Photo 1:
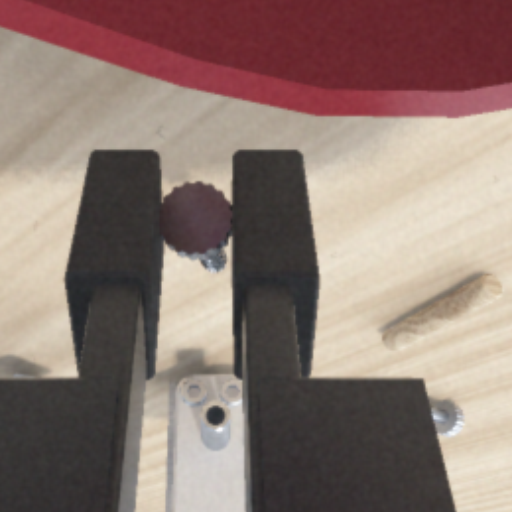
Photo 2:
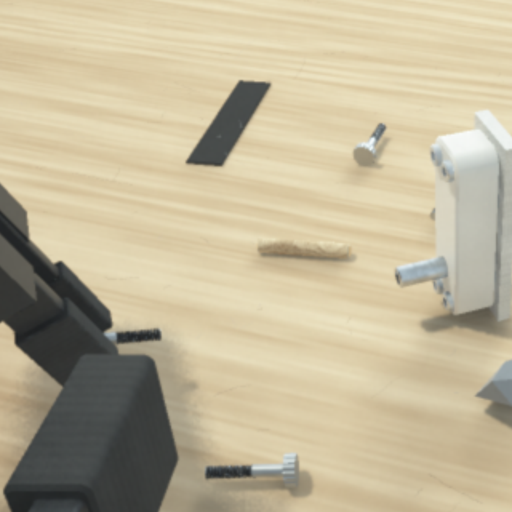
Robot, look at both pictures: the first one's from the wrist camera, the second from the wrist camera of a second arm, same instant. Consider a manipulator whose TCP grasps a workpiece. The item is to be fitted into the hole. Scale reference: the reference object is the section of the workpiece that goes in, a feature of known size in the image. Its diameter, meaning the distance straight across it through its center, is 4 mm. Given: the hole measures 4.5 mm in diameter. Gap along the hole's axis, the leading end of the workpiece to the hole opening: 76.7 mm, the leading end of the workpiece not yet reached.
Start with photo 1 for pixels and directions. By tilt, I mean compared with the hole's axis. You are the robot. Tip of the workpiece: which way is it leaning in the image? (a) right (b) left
a
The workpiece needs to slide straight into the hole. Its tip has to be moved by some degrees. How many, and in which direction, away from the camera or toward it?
15 degrees, toward the camera.
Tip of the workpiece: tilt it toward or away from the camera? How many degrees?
Toward, 15°
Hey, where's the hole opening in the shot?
(215, 415)
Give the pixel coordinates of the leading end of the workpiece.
(214, 260)
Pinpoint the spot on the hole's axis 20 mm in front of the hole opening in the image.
(215, 386)
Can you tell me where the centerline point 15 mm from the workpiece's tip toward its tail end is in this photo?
(203, 237)
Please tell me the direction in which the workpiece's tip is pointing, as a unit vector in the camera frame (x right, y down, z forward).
[0.10, 0.30, 0.95]
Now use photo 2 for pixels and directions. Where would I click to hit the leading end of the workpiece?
(160, 334)
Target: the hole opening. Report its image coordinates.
(397, 277)
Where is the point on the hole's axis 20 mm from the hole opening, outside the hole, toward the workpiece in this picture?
(338, 291)
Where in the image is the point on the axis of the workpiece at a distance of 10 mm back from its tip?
(126, 337)
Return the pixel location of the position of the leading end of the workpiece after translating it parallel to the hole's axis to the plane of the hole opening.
(397, 278)
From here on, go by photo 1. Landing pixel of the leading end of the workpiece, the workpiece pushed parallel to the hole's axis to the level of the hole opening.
(215, 414)
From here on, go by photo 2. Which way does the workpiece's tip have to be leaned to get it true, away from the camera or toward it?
Toward
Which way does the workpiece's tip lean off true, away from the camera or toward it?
Away
